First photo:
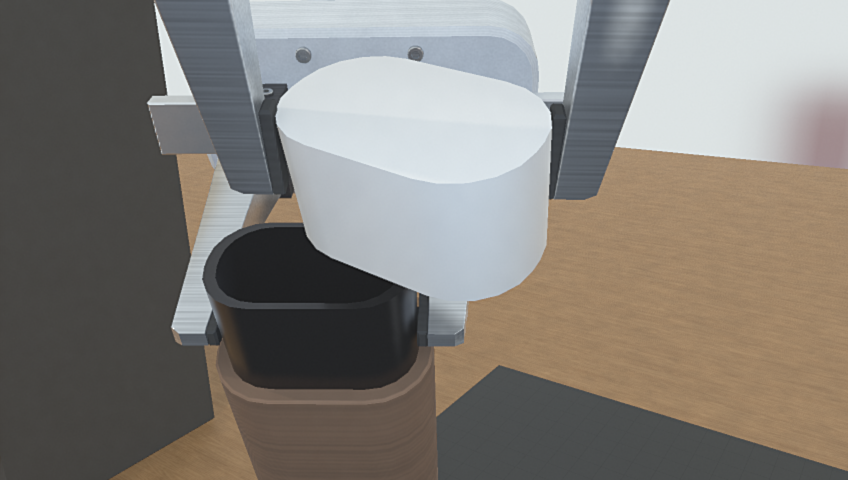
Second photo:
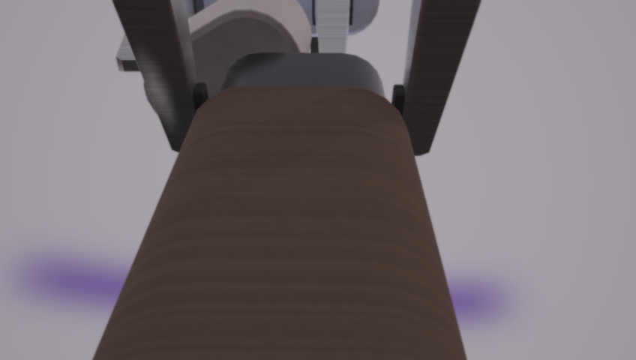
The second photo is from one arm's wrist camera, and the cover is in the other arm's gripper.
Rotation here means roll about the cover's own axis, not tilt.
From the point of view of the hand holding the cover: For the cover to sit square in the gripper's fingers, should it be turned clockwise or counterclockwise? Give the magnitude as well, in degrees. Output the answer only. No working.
Counterclockwise, 30°

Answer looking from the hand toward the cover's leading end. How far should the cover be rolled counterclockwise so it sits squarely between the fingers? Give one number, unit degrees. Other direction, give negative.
+30

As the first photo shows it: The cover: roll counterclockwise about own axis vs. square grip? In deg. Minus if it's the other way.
-30

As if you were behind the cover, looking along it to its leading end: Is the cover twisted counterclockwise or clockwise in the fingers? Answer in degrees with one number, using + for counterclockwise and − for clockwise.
-30
